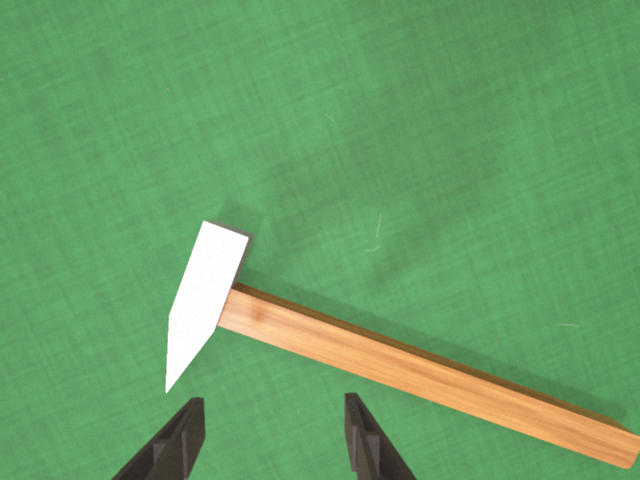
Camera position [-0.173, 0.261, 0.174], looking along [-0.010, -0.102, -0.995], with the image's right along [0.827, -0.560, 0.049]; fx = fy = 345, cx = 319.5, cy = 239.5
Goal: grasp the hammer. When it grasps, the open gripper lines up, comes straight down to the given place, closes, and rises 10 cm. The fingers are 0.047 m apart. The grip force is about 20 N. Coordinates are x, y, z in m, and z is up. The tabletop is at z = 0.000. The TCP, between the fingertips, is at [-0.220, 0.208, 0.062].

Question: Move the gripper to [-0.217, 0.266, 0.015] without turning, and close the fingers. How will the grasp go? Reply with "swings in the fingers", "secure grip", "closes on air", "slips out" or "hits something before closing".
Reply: secure grip

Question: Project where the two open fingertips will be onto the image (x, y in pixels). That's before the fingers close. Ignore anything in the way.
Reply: [165, 253] and [269, 252]

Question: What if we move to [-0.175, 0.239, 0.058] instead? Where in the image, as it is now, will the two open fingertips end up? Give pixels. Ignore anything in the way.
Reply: [263, 266] and [401, 265]
